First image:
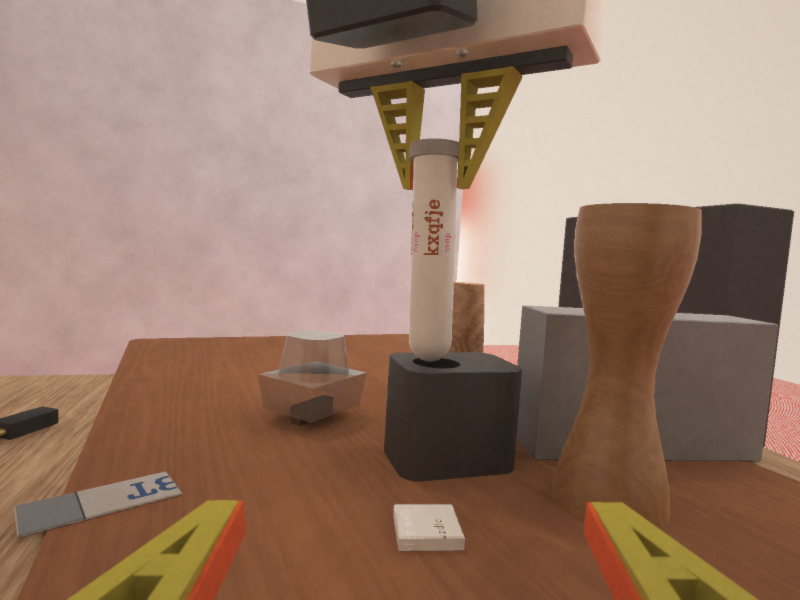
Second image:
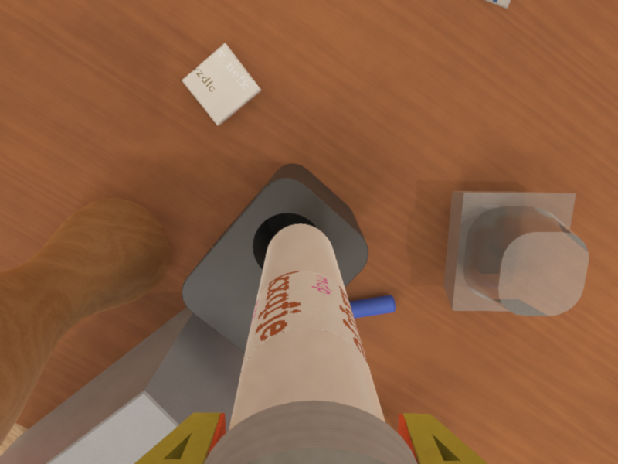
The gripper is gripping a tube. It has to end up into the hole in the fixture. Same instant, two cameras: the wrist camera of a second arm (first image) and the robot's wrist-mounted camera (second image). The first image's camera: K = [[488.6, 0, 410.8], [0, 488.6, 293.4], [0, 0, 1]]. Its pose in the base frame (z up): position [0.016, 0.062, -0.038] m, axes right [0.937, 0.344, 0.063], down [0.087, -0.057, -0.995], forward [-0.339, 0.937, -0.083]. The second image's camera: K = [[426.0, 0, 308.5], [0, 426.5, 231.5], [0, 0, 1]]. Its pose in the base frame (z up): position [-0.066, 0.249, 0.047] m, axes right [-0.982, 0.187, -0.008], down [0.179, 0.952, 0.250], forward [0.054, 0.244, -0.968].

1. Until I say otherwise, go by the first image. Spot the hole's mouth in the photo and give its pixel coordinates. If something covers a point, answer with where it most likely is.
(436, 362)
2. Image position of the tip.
(429, 360)
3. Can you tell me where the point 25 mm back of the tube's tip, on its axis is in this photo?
(431, 310)
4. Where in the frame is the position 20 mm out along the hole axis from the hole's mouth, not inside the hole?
(439, 322)
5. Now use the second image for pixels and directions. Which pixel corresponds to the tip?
(299, 248)
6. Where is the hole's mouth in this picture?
(287, 247)
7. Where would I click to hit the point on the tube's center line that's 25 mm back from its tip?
(300, 274)
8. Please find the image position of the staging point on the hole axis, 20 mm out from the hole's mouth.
(284, 267)
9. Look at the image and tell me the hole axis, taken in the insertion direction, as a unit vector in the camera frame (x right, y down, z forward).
[0.01, -0.25, 0.97]
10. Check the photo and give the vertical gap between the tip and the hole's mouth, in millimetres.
0.2
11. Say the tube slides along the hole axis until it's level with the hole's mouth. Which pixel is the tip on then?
(299, 248)
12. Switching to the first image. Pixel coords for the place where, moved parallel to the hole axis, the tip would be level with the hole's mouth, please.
(429, 361)
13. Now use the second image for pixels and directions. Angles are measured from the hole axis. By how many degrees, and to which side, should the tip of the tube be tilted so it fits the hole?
2° to the right
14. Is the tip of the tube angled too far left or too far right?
Too far left
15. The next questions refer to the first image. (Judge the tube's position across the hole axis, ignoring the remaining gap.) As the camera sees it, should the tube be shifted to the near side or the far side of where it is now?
the near side
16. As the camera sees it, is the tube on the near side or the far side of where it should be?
the far side
